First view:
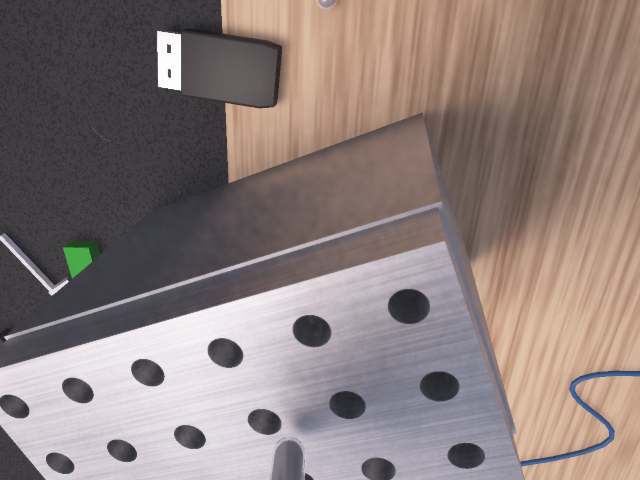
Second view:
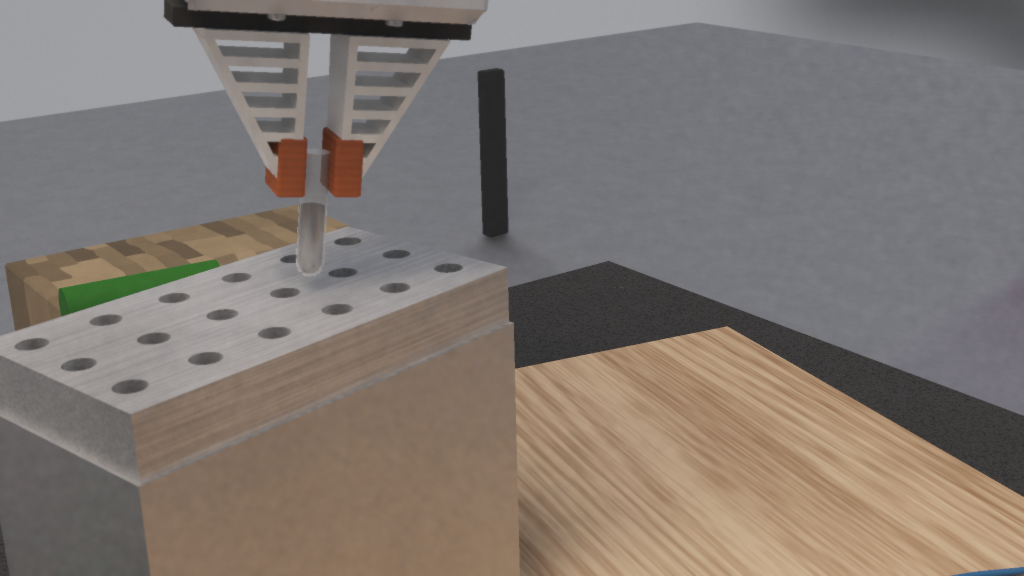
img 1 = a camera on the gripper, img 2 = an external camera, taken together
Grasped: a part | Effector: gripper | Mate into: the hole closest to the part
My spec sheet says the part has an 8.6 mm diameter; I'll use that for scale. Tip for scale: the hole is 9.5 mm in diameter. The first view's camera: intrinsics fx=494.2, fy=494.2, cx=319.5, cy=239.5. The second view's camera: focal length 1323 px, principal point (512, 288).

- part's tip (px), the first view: (290, 441)
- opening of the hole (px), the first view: (264, 422)
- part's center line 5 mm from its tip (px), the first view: (288, 457)
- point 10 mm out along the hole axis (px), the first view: (255, 452)
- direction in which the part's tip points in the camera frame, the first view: [0.02, -0.45, 0.89]
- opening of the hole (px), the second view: (285, 292)
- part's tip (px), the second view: (309, 275)
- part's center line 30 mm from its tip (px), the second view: (314, 181)
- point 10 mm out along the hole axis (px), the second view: (282, 262)
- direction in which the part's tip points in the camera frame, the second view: [-0.09, 0.95, 0.30]
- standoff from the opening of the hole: 5 mm
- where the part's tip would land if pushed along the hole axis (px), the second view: (310, 289)
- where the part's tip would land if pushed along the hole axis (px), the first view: (293, 427)
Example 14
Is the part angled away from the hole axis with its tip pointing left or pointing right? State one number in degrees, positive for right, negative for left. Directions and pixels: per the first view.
-7
